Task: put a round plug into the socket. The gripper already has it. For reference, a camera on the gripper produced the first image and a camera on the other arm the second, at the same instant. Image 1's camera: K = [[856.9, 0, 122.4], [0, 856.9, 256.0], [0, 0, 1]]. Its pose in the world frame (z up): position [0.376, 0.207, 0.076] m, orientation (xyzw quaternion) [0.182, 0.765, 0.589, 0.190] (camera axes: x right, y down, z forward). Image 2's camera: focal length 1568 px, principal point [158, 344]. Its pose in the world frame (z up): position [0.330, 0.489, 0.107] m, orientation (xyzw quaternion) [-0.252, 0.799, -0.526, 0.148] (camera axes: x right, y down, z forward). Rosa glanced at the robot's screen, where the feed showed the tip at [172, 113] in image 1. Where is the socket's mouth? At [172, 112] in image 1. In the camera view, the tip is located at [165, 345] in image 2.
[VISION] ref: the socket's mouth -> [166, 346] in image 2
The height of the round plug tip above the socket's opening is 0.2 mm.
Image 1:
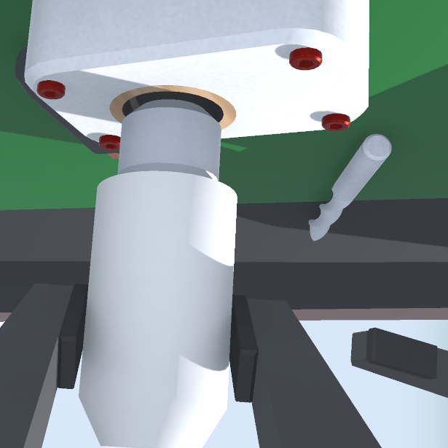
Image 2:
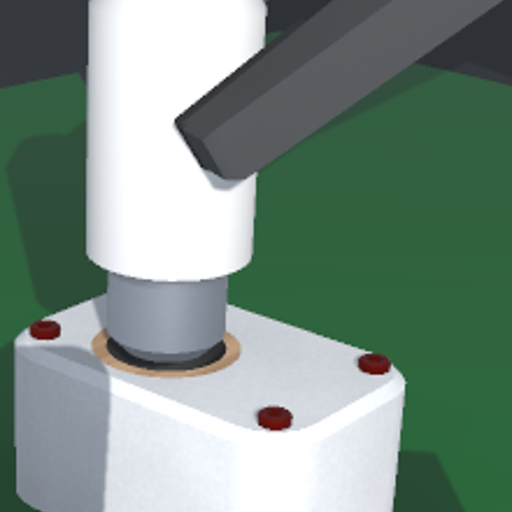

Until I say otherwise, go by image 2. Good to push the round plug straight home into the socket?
Yes. It's lined up and straight, so push it straight in.
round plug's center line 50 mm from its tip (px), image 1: [151, 421]
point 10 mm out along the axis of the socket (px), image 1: [168, 170]
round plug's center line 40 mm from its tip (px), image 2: [175, 60]
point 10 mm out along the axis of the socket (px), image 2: [168, 279]
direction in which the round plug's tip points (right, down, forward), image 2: [-0.03, 0.92, 0.40]
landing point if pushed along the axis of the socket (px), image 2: [165, 346]
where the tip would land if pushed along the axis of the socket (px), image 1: [172, 112]
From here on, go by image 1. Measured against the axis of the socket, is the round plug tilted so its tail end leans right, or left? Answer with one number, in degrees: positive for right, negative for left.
0
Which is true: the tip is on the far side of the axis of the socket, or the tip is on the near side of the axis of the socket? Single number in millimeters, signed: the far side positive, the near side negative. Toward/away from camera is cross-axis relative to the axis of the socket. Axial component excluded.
0.1
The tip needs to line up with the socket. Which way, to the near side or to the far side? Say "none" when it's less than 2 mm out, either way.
none
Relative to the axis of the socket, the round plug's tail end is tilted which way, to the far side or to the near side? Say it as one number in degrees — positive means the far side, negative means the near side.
0
